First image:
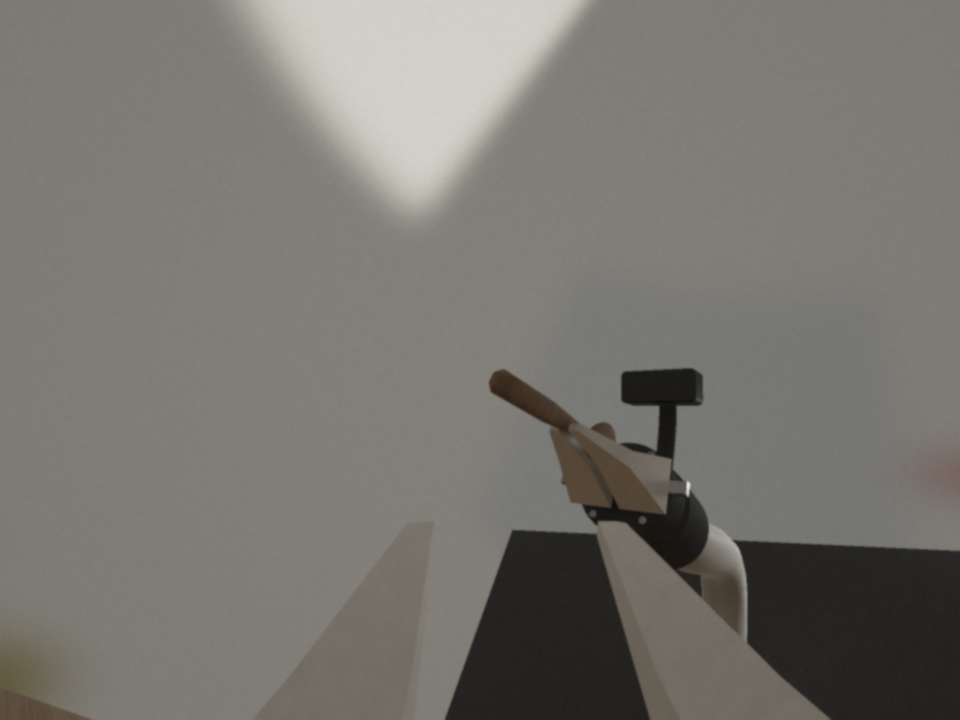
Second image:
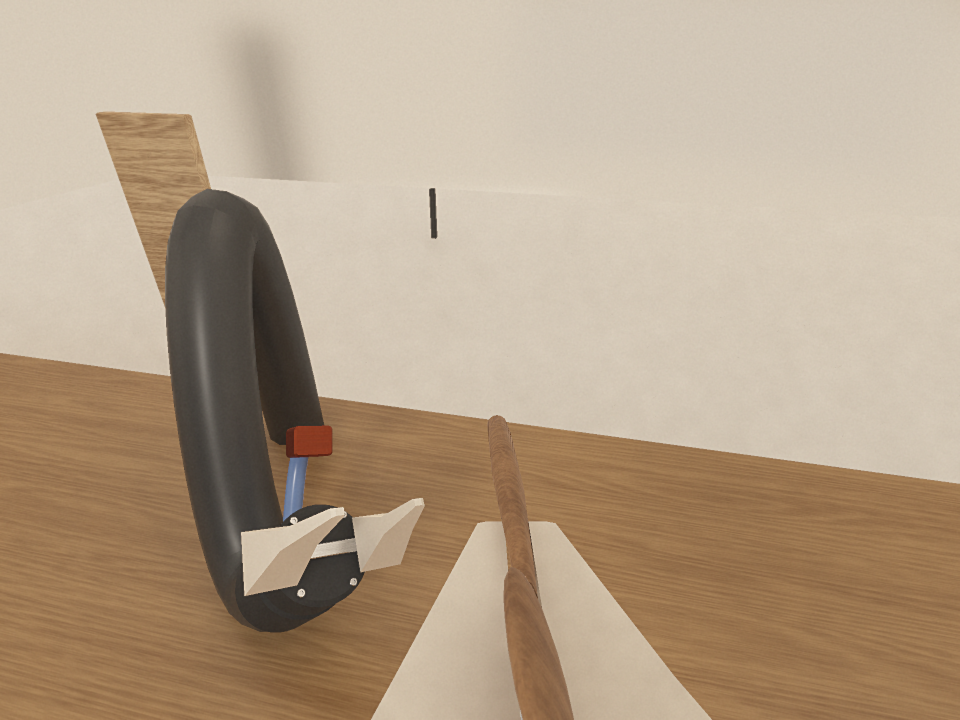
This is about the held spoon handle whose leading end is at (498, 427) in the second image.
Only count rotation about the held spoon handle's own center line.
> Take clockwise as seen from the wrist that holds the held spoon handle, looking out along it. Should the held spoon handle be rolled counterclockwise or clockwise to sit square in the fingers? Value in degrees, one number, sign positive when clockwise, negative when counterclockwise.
21
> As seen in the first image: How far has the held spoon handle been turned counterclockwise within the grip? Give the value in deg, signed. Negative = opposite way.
-21
